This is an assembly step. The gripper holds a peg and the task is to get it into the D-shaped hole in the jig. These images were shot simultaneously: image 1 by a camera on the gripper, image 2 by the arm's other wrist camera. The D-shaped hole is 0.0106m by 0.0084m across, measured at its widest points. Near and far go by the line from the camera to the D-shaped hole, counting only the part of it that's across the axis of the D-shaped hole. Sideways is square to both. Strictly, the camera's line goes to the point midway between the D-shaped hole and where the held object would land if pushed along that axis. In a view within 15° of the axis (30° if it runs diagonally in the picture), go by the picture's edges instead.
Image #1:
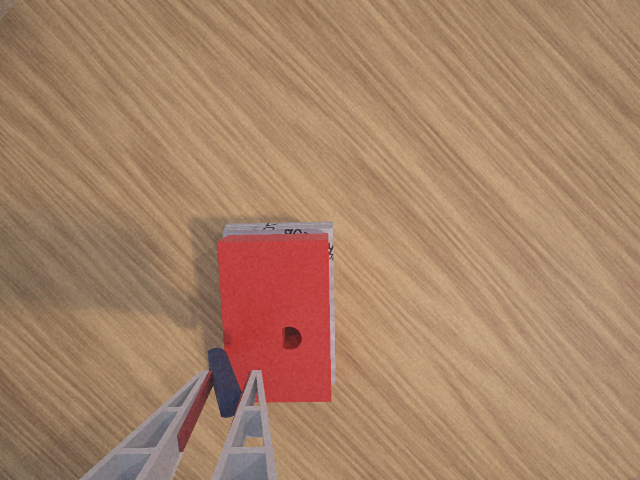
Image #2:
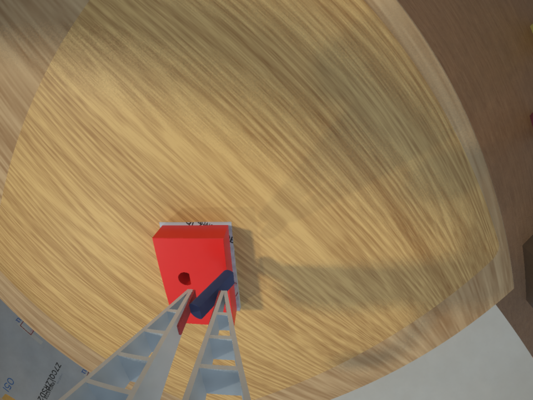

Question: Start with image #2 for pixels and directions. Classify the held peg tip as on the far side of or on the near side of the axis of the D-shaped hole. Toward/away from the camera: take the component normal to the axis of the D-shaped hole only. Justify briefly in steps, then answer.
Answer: Image #2: leading end at (229, 276), D-shaped hole at (185, 278)
Image #1: leading end at (215, 359), D-shaped hole at (289, 338)
Let g be the gap along the axis, d the offset away from image #2's camera, and s the offset to the right in image #2
s ≈ 26.2 mm
In image #2 it looks -12.5 mm out along the axis: 0.64 g + 0.76 d - 0.08 s = -12.5
In image #1 it looks 14.9 mm out along the axis: 0.42 g - 0.9 d - 0.14 s = 14.9
Solving: g = 5.3 mm, d = -18.2 mm
Final answer: near side
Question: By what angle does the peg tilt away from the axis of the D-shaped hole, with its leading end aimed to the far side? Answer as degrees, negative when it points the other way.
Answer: -10
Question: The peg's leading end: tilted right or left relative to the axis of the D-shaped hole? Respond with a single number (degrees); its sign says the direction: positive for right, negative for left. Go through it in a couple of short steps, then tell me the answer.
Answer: Leading end at (229, 276)
30 mm back along its center line: (201, 305)
If it were straight, that would be at (222, 309)
The difference has a component of 20.5 px left
At about 1.88 px/mm, that's 20.5 / 1.88 = 10.9 mm
Its back end leans asin(10.9 / 30) = 21° that way, so its leading end points right
Final answer: 21
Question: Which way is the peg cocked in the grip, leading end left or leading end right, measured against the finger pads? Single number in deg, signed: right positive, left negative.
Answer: 23
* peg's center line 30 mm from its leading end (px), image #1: (226, 395)
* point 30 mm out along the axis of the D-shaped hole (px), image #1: (281, 373)
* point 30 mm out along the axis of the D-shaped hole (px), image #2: (172, 308)
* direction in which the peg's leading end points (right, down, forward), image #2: [0.41, -0.33, 0.85]
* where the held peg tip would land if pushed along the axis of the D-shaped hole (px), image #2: (230, 272)
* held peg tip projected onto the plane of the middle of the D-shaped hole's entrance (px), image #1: (218, 353)
